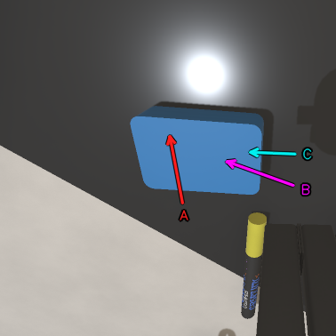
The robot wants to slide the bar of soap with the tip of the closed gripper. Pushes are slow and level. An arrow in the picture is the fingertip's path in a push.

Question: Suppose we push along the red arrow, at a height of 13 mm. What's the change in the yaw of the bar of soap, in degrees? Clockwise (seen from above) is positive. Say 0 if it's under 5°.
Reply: 34

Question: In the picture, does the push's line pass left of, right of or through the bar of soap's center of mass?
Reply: Left of it

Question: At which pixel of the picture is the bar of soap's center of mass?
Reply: (204, 151)
